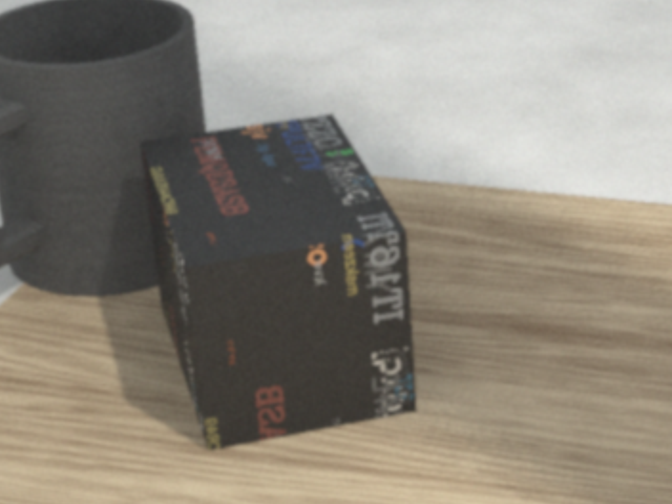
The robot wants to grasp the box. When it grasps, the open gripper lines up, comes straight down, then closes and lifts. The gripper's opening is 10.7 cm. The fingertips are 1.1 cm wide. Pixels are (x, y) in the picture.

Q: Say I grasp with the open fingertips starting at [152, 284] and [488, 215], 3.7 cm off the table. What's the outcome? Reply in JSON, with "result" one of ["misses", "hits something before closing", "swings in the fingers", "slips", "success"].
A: {"result": "success"}
